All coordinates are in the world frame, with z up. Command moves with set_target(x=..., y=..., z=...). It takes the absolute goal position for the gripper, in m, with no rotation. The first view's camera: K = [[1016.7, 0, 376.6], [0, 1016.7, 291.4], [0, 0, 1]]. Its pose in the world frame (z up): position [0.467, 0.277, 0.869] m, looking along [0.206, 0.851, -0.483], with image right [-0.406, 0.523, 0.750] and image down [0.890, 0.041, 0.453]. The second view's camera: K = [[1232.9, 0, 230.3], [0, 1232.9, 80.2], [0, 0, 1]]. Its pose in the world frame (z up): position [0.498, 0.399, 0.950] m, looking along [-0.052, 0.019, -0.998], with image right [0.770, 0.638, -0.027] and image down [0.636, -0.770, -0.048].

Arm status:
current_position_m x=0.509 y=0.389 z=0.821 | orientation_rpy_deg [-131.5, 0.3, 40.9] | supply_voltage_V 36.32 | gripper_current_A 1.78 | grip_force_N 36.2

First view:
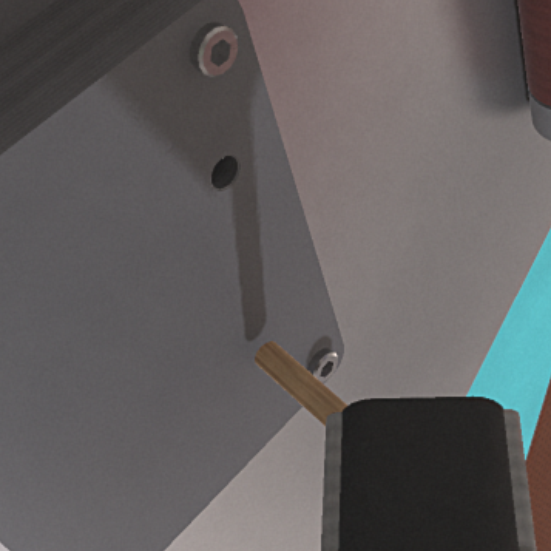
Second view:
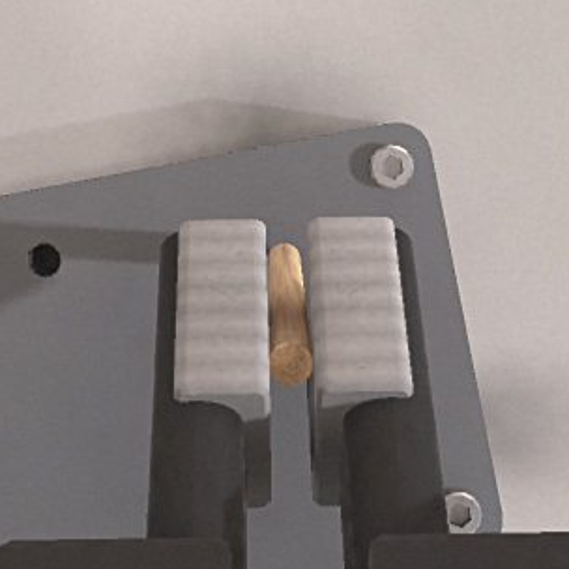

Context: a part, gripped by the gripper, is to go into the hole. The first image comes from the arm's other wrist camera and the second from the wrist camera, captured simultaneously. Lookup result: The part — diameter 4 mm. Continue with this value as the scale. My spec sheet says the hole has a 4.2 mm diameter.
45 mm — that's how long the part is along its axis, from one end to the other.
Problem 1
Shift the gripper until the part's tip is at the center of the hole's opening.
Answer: set_target(x=0.486, y=0.369, z=0.819)
